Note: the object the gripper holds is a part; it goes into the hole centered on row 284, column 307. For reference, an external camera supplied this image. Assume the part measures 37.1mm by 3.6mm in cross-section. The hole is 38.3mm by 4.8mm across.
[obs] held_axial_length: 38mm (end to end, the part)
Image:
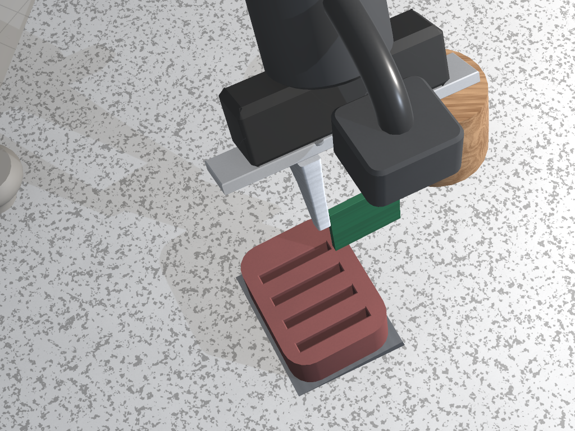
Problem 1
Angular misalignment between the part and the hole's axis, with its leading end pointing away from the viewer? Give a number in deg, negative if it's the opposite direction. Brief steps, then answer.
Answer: Leading end at x=366, y=231
30 mm back along its center line: x=363, y=204
If it were straight, that would be at x=363, y=204
The difference has a component of 0.1 px away from the viewer
At about 1.84 px/mm, that's 0.1 / 1.84 = 0.1 mm
Its tail end leans asin(0.1 / 30) = 0° that way
=> 0

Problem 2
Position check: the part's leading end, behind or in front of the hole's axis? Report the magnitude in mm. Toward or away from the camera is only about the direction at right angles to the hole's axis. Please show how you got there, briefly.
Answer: Leading end at x=366, y=231, hole at x=307, y=284
Gap along the axis ≈ 2.4 mm
Pushed straight in, it lands at x=366, y=234
Its miss has a component of 38.3 px away from the viewer
Scale that way ≈ 1.8 px/mm
Offset = 38.3 / 1.8 = 21.3 mm
=> behind, 21.3 mm

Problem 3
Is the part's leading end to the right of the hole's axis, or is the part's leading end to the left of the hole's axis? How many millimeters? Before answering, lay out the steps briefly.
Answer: Leading end at x=366, y=231, hole at x=307, y=284
Gap along the axis ≈ 2.4 mm
Pushed straight in, it lands at x=366, y=234
Its miss has a component of 67.9 px to the right
Scale that way ≈ 1.99 px/mm
Offset = 67.9 / 1.99 = 34.1 mm
=> right, 34.1 mm

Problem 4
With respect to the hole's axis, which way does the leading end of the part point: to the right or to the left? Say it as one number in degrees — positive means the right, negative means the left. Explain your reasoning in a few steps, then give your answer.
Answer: Leading end at x=366, y=231
30 mm back along its center line: x=363, y=204
If it were straight, that would be at x=363, y=204
The difference has a component of 0.2 px to the right
At about 2.09 px/mm, that's 0.2 / 2.09 = 0.1 mm
Its tail end leans asin(0.1 / 30) = 0° that way
=> 0
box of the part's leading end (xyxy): [332, 212, 400, 251]
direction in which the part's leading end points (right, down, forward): [0.12, 0.46, 0.88]
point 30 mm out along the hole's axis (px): x=300, y=258
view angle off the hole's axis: 24°
